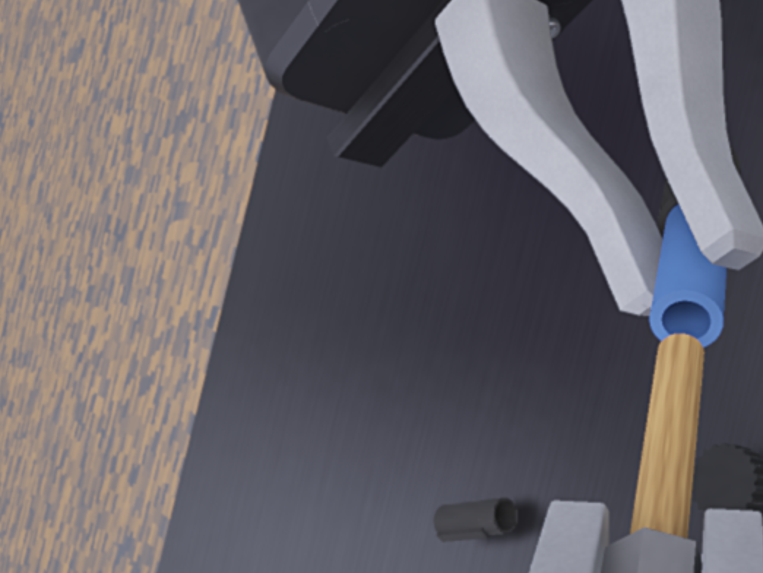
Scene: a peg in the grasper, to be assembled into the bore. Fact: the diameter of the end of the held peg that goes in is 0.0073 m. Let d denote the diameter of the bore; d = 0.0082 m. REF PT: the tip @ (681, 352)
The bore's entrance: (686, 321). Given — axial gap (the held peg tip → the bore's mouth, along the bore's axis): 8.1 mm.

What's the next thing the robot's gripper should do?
It's lined up and straight, so push it straight in.

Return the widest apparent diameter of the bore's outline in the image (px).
49 px

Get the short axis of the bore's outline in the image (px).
40 px

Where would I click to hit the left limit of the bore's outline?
(661, 318)

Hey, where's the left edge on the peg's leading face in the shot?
(658, 349)

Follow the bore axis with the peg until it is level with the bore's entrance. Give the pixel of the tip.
(685, 320)

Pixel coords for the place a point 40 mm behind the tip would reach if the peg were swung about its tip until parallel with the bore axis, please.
(656, 556)
